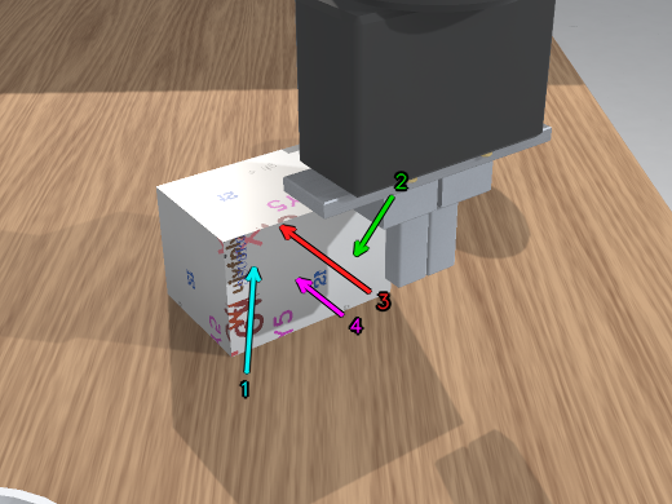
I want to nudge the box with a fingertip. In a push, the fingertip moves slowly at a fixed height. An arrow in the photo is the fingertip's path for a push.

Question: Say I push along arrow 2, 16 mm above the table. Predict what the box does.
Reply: It slides, and turns clockwise by about 10° (seen from above).

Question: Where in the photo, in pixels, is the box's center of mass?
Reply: [276, 240]

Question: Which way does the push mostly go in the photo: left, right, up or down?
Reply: down
